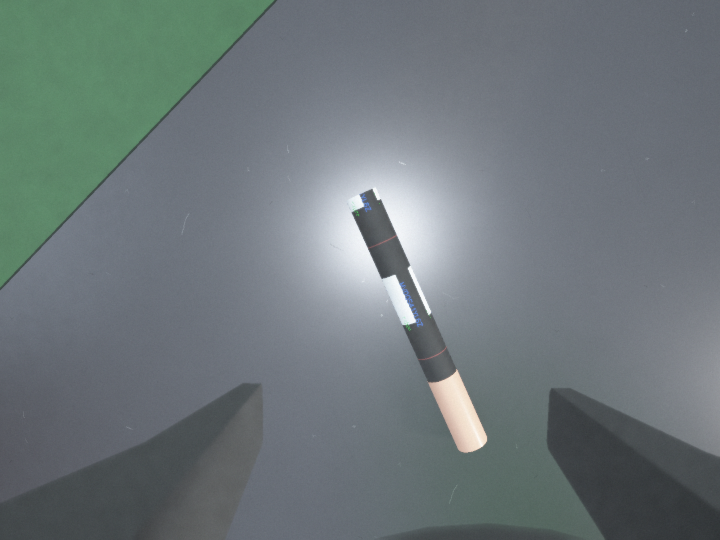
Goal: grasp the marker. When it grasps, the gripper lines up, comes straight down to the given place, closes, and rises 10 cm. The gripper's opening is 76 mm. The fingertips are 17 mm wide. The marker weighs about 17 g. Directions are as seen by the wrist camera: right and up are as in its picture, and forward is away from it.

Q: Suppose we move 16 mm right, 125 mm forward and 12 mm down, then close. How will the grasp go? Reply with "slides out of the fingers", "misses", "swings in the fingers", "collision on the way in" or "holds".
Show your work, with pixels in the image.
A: Open fingertips: [340, 367] and [487, 369]
Their height above the table: 4 mm
Way in: clear.
The fingers overlap it by 12 mm from their tips.
Width at the pads: 22 mm
Once gripped, the pads press on it head-on.
Weight: about 17 g
Center of mass: [418, 322], 28 mm horizontally from the middle of where it's gripped
The pads can hold that.
Answer: holds

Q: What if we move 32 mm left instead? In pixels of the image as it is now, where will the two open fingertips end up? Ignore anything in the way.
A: [143, 412] and [427, 416]

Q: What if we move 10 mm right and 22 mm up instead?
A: [299, 328] and [584, 332]

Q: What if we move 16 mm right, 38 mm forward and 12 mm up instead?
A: [332, 346] and [554, 349]

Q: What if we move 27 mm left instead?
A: [161, 412] and [445, 416]
